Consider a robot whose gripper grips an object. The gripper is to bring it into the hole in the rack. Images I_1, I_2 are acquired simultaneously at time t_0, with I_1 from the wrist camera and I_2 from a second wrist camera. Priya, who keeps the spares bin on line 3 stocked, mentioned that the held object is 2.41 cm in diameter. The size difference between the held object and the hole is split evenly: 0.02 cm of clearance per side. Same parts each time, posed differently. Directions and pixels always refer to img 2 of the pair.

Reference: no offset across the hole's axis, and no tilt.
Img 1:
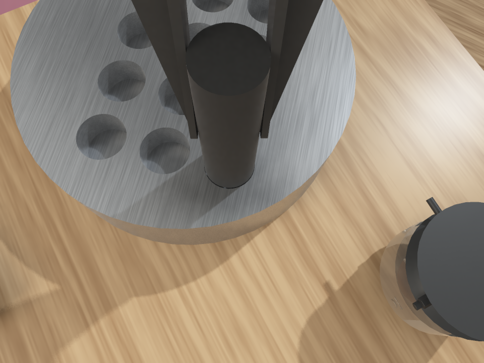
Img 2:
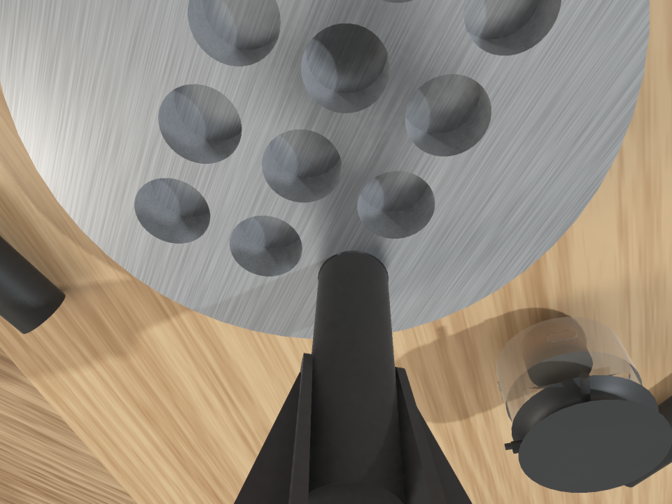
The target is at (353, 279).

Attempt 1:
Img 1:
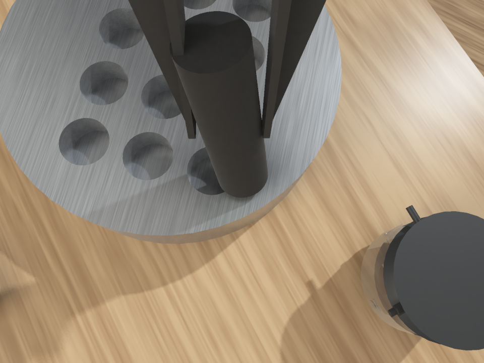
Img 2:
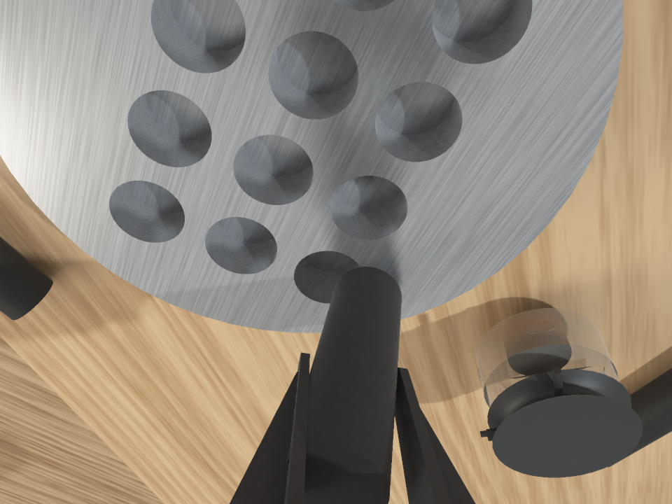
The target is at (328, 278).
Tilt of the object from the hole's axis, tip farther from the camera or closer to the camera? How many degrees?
Farther, 14°
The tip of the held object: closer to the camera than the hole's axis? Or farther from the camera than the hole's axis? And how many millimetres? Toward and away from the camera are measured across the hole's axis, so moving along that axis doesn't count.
Farther, 5.5 mm
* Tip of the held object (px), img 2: (367, 297)

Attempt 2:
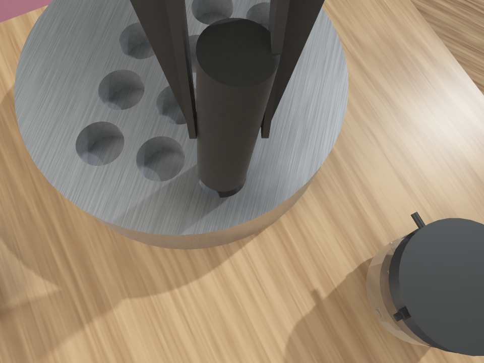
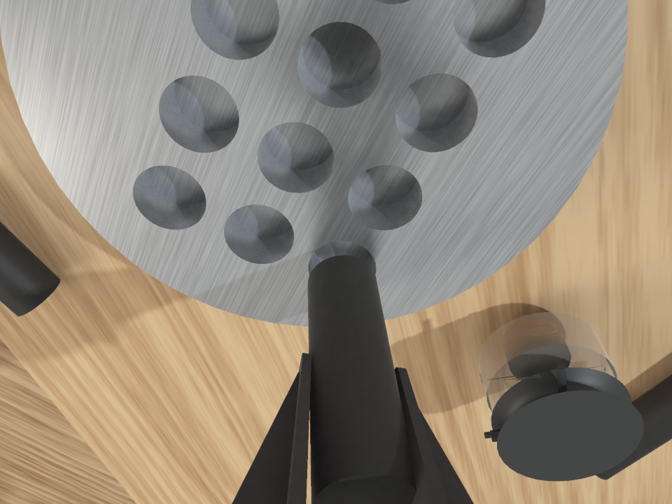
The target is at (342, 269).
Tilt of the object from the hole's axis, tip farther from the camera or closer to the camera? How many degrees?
Farther, 2°
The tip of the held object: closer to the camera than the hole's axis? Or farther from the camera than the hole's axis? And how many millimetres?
0.0 mm
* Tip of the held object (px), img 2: (342, 284)

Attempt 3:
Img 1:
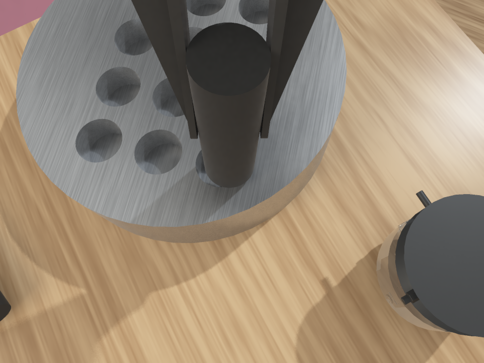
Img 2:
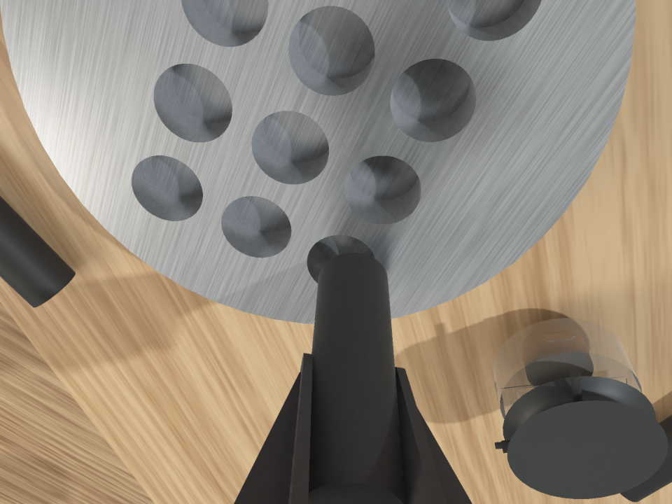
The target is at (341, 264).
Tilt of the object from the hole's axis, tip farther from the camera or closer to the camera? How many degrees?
Closer, 1°
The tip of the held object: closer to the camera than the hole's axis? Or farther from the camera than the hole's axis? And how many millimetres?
Farther, 2.6 mm
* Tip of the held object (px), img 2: (353, 281)

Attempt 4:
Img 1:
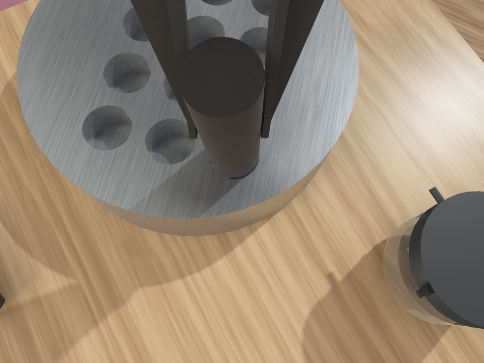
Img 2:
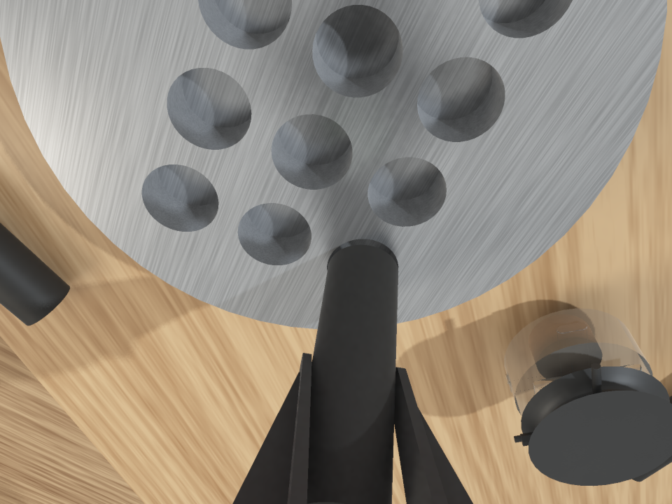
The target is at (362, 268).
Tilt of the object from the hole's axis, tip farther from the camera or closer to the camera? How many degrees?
Closer, 7°
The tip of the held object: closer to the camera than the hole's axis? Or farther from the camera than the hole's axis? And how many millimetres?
Closer, 0.1 mm
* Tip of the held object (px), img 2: (362, 271)

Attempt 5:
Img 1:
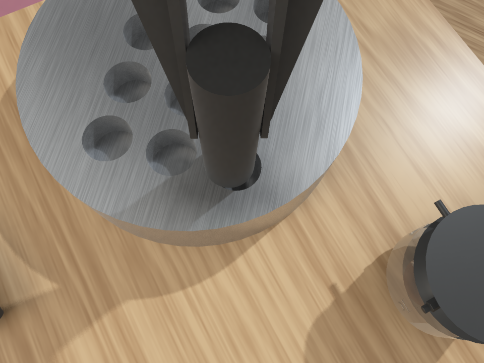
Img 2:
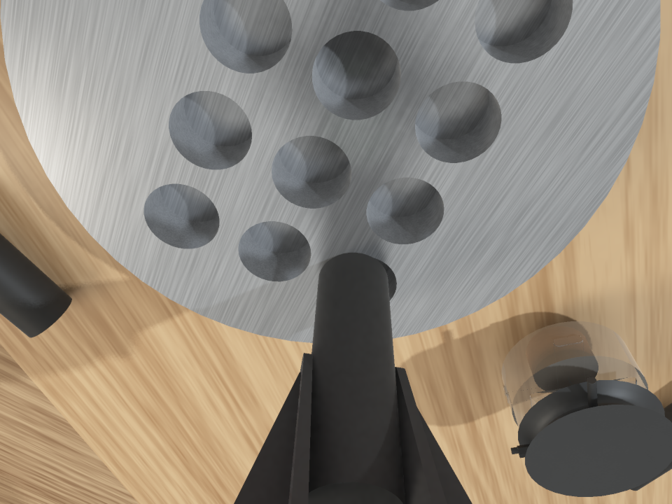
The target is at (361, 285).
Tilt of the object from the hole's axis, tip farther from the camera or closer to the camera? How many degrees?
0°
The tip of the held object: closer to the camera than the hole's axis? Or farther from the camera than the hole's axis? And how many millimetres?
Closer, 1.8 mm
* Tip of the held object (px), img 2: (353, 281)
